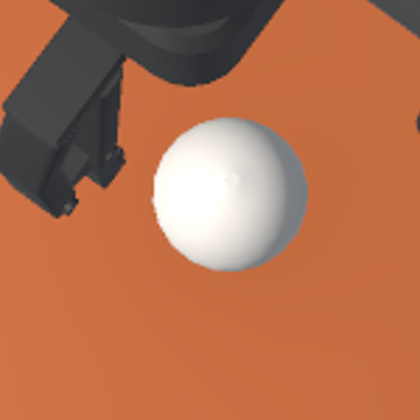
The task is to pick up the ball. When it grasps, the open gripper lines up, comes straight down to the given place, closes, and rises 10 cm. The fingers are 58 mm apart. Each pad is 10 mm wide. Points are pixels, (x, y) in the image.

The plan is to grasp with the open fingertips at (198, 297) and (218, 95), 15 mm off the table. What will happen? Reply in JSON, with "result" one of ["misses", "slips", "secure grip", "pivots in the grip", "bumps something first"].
{"result": "secure grip"}
